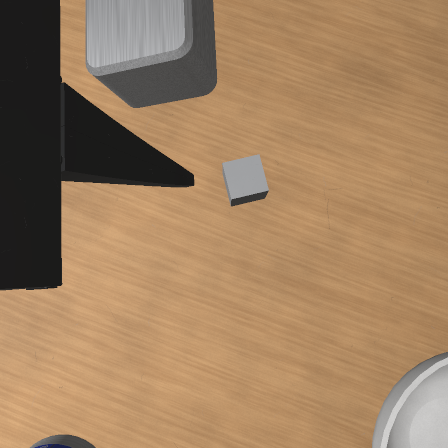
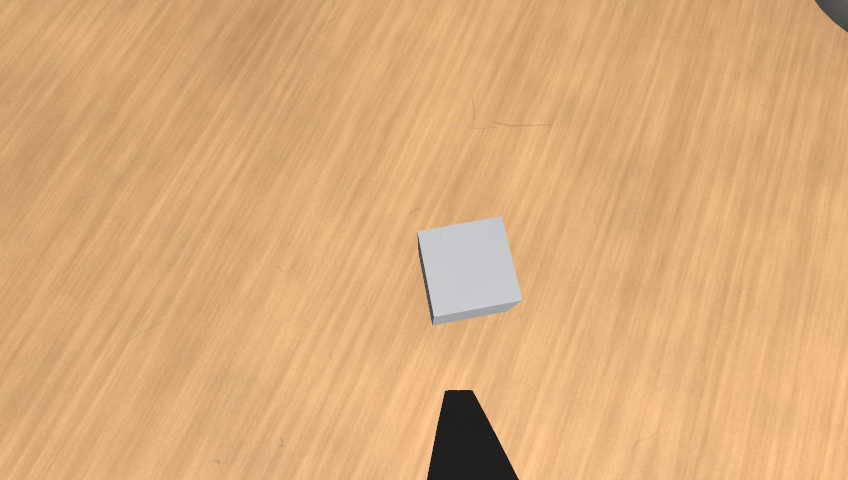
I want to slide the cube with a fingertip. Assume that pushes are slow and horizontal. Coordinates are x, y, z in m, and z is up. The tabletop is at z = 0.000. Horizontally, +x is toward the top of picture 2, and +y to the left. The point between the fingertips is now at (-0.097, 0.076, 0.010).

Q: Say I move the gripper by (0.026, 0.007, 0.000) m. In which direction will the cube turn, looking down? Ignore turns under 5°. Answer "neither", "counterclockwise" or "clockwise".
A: clockwise

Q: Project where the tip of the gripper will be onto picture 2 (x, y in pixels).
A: (434, 309)

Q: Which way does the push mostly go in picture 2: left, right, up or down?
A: up
